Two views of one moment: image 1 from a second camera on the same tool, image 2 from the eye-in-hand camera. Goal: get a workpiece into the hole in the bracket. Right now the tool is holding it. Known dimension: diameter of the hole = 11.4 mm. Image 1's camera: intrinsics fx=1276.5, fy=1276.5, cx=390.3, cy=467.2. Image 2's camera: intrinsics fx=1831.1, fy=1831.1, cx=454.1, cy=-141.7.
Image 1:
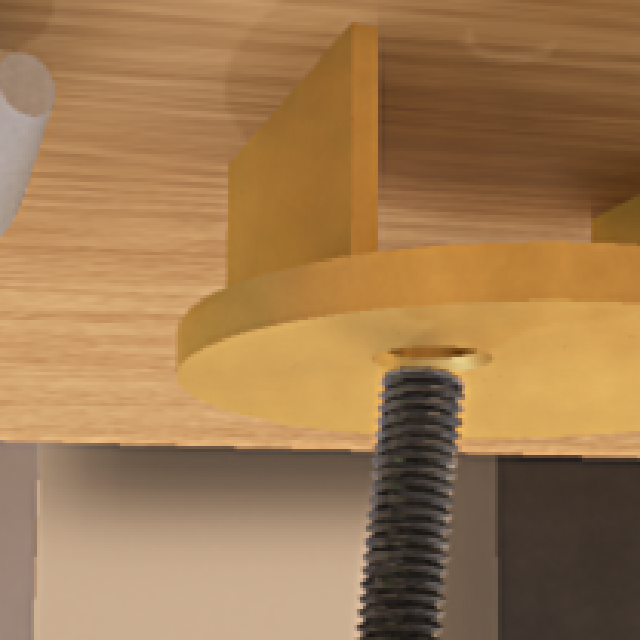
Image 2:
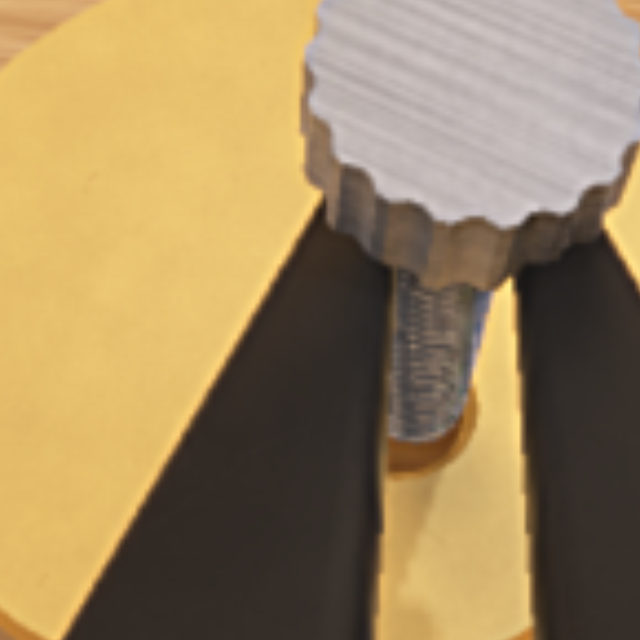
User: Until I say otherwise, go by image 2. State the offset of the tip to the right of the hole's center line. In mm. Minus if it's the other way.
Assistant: 1.1
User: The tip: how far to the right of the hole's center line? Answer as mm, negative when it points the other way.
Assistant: 1.1
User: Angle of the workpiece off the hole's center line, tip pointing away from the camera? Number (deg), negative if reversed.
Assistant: 7
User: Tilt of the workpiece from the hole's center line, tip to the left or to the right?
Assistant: Left
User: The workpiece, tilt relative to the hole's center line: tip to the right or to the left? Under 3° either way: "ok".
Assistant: Left
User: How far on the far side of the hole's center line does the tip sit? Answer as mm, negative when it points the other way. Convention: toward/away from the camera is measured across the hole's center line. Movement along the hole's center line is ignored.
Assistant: 0.4
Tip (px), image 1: (423, 379)
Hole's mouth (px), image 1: (432, 359)
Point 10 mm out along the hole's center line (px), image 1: (432, 444)
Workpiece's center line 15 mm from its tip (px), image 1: (411, 503)
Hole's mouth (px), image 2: (402, 408)
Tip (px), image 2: (412, 392)
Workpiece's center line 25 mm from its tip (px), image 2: (437, 272)
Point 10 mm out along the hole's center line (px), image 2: (399, 351)
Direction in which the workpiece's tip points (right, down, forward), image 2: [-0.10, 0.62, 0.78]
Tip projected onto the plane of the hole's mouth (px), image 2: (413, 404)
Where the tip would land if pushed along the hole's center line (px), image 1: (423, 360)
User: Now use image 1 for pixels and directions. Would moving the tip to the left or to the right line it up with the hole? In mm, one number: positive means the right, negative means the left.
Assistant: 1.1
